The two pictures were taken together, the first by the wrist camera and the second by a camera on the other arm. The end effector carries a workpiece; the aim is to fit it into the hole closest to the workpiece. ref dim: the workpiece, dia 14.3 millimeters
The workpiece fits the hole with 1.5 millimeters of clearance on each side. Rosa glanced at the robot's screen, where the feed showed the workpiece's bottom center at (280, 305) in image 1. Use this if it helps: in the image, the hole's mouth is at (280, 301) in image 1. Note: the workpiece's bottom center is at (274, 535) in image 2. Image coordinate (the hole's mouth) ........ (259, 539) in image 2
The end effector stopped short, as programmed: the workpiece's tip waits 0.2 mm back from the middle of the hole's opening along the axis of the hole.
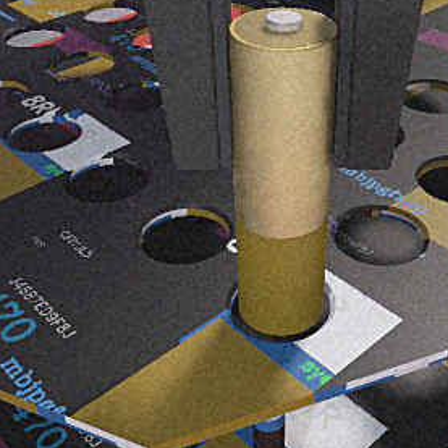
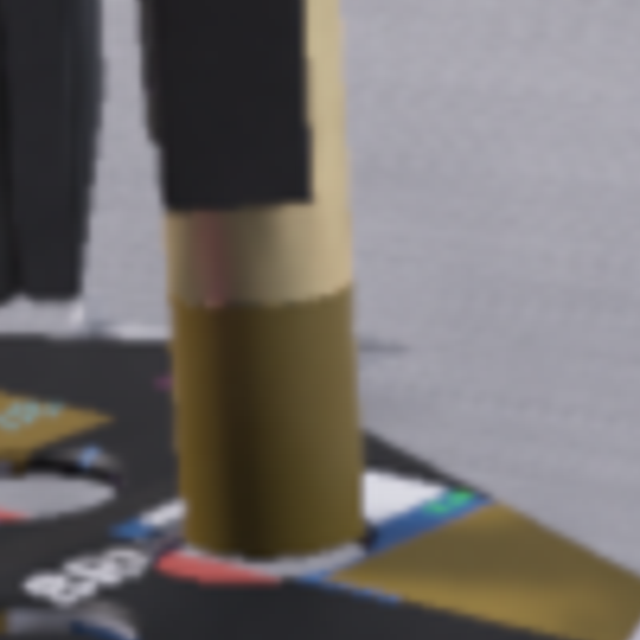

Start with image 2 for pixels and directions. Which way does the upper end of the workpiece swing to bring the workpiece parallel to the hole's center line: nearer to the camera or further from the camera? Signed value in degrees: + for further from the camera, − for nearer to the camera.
-1
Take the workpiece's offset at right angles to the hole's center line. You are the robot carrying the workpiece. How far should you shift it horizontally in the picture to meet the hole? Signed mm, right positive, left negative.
-1.2 mm
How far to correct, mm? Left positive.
1.2 mm
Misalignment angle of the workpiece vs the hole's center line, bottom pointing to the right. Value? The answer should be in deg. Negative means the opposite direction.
0
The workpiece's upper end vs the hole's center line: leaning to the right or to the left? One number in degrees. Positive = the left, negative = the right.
0
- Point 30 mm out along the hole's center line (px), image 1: (280, 153)
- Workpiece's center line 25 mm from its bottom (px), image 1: (282, 184)
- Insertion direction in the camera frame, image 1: [0.00, 0.81, 0.58]
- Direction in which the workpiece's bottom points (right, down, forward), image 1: [-0.01, 0.81, 0.58]
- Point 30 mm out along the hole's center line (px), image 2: (237, 164)
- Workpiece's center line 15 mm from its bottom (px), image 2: (264, 350)
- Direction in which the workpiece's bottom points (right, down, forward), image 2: [0.05, 0.95, 0.30]
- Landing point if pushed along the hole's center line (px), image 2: (275, 537)
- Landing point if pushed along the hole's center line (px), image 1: (280, 306)
